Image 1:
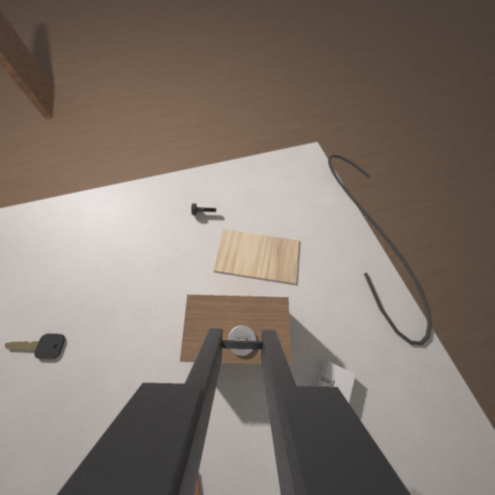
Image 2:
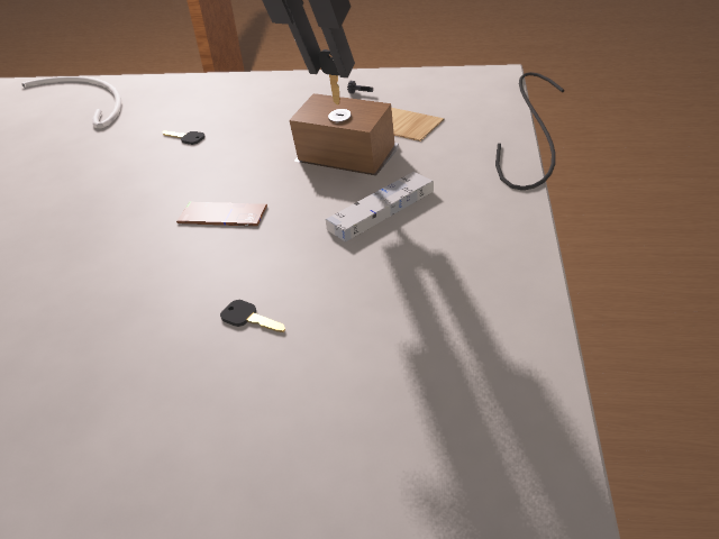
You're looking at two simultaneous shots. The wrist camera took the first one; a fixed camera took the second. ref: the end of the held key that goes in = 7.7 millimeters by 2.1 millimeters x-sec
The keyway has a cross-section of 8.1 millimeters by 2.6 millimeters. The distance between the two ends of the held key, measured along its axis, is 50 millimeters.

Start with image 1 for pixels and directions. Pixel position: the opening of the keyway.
x=242, y=340

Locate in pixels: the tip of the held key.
x=242, y=340

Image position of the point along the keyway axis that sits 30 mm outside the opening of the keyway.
x=241, y=342

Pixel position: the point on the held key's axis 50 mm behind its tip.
x=241, y=345

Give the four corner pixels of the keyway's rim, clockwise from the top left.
x=236, y=338, x=247, y=338, x=247, y=342, x=236, y=342

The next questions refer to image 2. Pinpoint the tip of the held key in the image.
x=338, y=104

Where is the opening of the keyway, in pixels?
x=339, y=114

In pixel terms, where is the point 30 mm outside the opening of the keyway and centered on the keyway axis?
x=334, y=84

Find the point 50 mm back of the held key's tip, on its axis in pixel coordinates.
x=329, y=51

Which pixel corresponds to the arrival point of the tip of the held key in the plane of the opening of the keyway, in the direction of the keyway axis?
x=339, y=114

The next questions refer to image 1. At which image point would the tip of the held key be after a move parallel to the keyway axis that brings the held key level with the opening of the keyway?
x=242, y=340
